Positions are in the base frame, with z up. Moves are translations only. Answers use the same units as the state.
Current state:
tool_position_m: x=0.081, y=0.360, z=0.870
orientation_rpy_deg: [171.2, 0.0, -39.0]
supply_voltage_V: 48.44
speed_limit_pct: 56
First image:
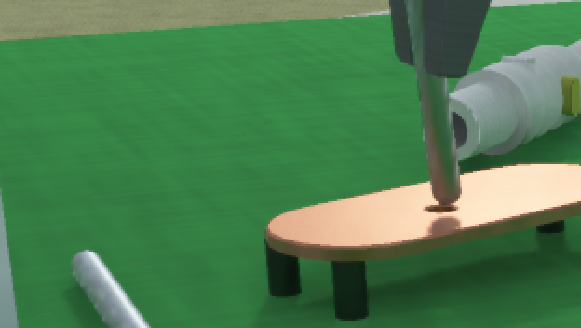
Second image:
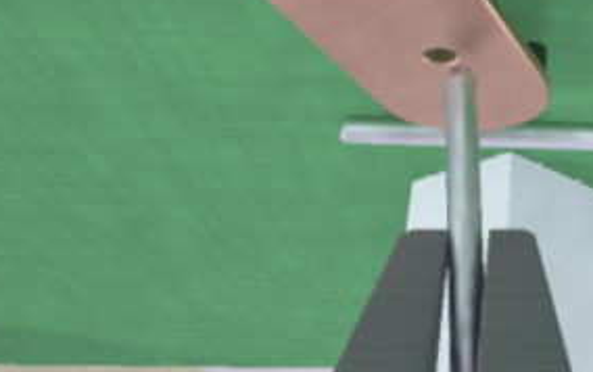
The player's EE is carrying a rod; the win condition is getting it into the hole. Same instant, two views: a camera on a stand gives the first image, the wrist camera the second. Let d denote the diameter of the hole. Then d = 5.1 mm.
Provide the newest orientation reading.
[171.2, 0.0, -39.0]
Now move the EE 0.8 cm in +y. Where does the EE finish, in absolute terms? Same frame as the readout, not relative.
x=0.081, y=0.368, z=0.870
